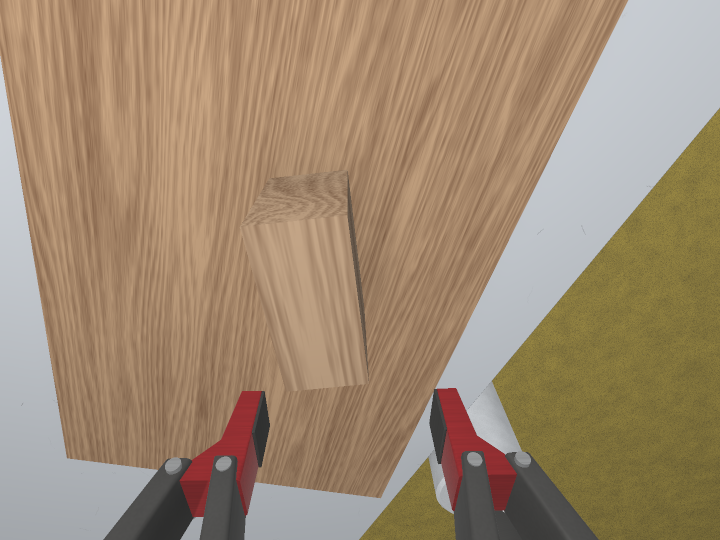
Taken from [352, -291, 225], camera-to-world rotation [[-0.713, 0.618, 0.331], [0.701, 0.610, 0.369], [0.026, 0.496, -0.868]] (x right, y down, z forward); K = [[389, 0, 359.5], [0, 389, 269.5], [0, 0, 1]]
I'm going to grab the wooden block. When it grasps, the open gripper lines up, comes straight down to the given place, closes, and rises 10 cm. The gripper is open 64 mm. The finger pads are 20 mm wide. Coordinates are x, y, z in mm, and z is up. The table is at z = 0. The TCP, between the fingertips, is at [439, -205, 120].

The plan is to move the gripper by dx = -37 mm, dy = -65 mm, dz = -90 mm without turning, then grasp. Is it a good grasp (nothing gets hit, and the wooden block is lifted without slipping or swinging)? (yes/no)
no

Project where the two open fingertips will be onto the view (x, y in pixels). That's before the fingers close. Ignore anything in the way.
[244, 162] and [373, 162]
